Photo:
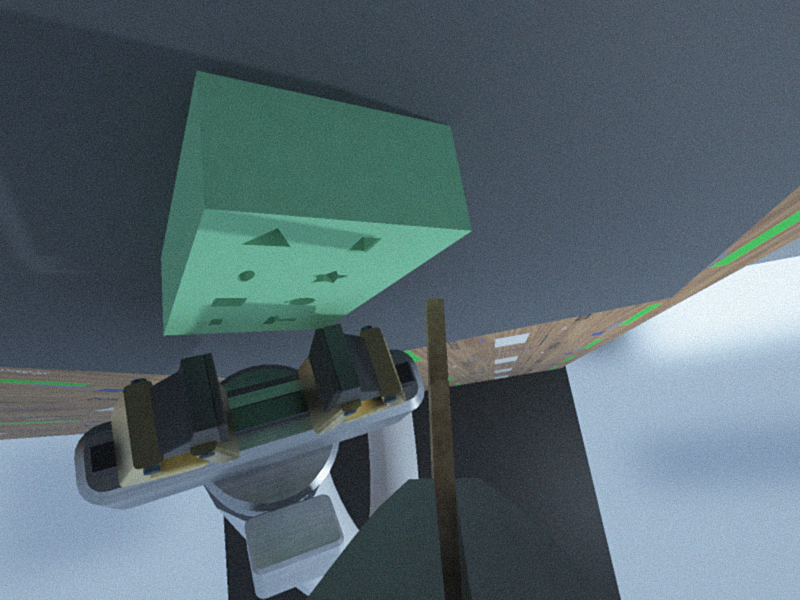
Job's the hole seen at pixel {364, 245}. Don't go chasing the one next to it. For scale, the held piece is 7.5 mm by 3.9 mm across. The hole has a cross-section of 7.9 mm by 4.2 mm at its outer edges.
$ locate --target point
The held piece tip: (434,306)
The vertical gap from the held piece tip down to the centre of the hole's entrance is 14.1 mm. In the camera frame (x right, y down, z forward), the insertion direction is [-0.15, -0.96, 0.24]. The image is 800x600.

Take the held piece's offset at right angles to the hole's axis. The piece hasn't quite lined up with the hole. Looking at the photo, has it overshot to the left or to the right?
It has overshot to the right.

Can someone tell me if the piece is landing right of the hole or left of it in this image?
It's landing right of it.

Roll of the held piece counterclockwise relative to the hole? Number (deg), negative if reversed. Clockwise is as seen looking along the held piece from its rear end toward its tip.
29

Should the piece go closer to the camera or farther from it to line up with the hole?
Closer

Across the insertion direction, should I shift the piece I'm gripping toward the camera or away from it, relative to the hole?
I should shift it toward the camera.

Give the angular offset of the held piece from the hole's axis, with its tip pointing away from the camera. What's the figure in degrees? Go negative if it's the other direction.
15

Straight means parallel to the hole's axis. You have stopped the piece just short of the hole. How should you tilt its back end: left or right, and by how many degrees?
Right, 7°

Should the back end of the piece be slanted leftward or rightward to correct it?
It should be slanted rightward.
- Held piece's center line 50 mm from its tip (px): (446,548)
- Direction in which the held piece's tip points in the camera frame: [-0.01, -0.88, 0.47]
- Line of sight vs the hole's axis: 69 deg
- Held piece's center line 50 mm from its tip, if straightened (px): (475,538)
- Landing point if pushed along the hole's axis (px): (424,249)
